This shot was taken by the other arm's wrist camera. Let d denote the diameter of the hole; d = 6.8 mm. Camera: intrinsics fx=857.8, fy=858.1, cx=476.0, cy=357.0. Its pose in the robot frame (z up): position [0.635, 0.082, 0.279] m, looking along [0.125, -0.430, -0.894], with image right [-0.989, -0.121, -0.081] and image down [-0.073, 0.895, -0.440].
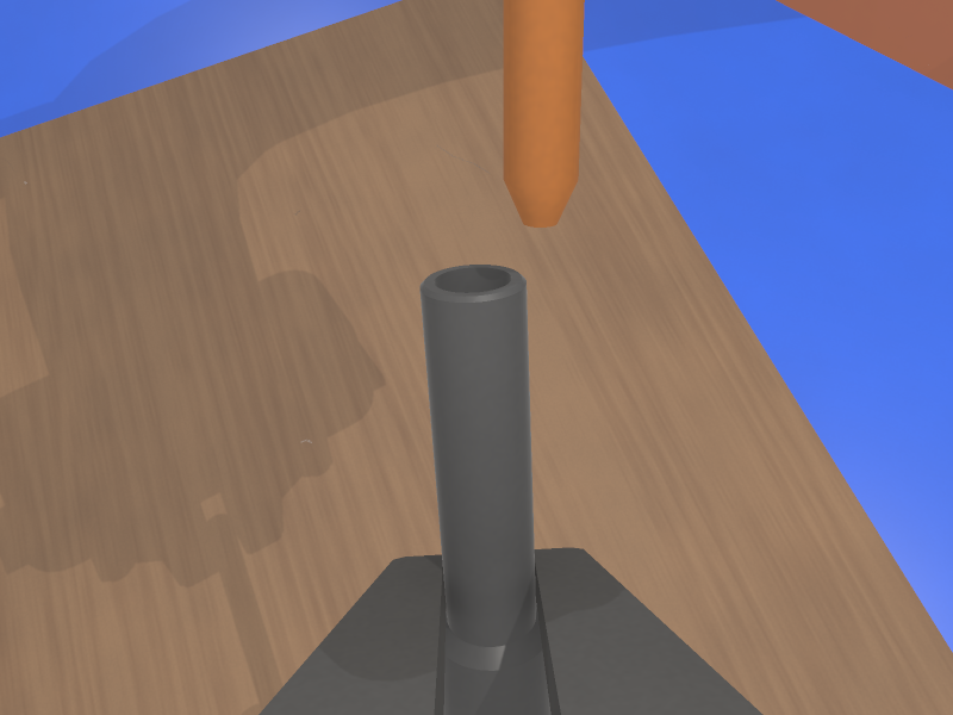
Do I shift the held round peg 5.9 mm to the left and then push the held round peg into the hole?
Not yet. Swing the held round peg's tail end 2° to the left, pivoting on its leading end. Then make that move, and slide it straight in.
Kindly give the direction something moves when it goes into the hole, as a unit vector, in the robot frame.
[-0.07, 0.64, -0.77]
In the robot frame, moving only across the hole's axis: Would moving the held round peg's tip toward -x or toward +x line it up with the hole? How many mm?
5.9 mm +x
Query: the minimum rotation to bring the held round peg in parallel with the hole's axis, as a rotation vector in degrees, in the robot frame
[0, 2, 1]
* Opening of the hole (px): (472, 279)
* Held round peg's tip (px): (540, 223)
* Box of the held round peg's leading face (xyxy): [522, 218, 557, 227]
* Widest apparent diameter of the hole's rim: 78 px
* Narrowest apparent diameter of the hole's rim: 25 px
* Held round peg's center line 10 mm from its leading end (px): (542, 98)
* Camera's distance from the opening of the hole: 7.4 cm
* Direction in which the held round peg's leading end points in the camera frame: [0.01, 0.91, 0.41]
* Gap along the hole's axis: 4.8 mm
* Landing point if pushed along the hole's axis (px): (541, 278)
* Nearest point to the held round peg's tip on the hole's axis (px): (469, 224)
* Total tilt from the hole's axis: 2°
